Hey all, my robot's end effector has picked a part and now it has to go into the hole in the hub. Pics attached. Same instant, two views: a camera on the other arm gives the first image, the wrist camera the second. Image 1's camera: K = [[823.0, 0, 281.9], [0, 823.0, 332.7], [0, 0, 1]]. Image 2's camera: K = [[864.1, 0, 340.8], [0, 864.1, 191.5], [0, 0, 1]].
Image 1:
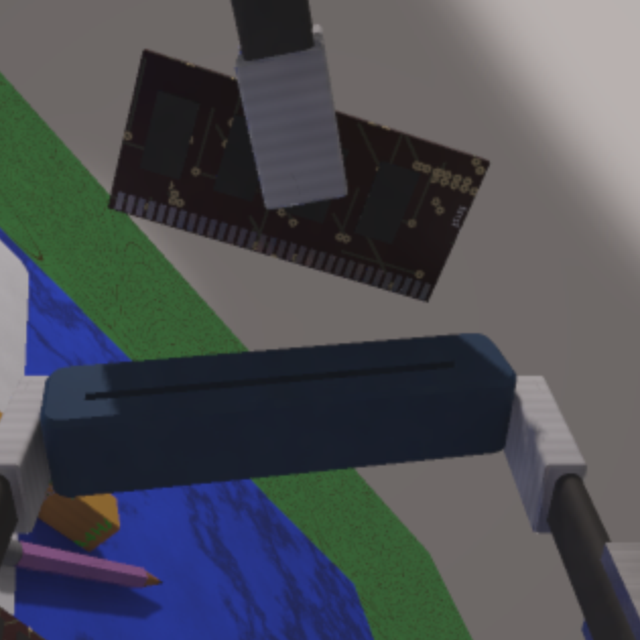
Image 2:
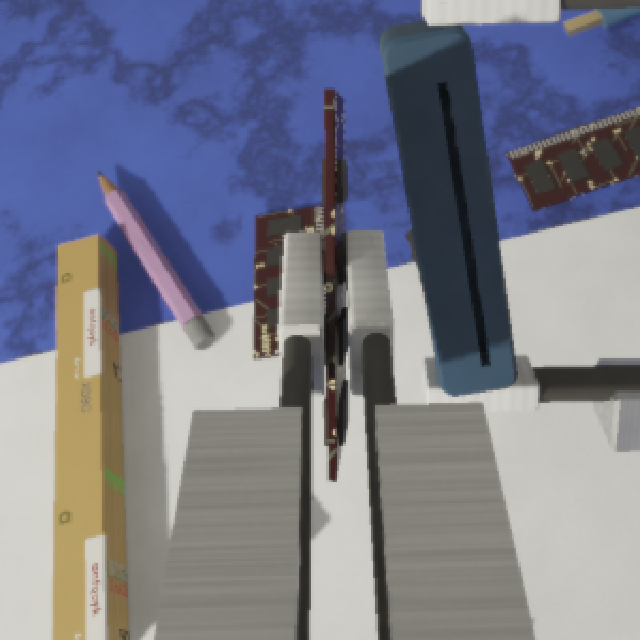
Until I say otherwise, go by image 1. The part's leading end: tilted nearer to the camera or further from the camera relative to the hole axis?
Nearer
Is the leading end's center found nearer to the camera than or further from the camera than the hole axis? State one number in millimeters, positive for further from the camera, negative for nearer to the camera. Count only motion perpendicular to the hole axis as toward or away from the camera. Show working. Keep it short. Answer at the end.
Image 1: leading end at (272, 255), hole at (276, 380)
Image 2: leading end at (341, 263), hole at (466, 232)
Let g be the gap along the axis, d the offset away from image 1's camera, and s the offset to the right in image 1
s ≈ -0.7 mm
In image 1 it looks 24.4 mm out along the axis: 0.83 g + 0.56 d = 24.4
In image 2 it looks -25.4 mm across the axis (right is positive): -0.96 d + 0.29 s = -25.4
Solving: g = 11.7 mm, d = 26.2 mm
Answer: 26.2
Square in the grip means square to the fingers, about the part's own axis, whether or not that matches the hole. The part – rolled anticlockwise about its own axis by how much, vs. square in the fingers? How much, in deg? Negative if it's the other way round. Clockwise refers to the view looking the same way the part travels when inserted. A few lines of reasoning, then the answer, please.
Across its leading end, its midline runs from (114, 208) to (421, 299)
Square in the fingers, that would run from (113, 210) to (421, 298)
So it's rolled about 1° clockwise
Answer: -1
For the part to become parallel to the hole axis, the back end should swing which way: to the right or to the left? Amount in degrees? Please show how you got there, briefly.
Leading end at (272, 255)
10 mm back along its center line: (287, 209)
If it were straight, that would be at (271, 207)
The difference has a component of 15.8 px to the right
At about 5.26 px/mm, that's 15.8 / 5.26 = 3.0 mm
Its back end leans asin(3.0 / 10) = 17° that way, so its leading end points to the left
Answer: 17° left
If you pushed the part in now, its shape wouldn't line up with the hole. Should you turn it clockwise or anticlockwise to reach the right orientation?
Turn it anticlockwise.
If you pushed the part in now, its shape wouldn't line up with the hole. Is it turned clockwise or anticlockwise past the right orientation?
It's turned clockwise past it.
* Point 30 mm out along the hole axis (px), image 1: (275, 222)
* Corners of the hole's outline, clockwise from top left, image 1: (89, 393), (450, 361), (454, 367), (88, 400)
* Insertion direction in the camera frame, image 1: [0.00, 0.86, 0.52]
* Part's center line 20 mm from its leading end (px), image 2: (334, 278)
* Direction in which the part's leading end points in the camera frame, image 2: [0.06, -0.05, 1.00]
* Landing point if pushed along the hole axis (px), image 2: (341, 240)
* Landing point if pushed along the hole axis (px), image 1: (272, 307)
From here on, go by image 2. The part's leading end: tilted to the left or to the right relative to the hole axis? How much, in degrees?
0°
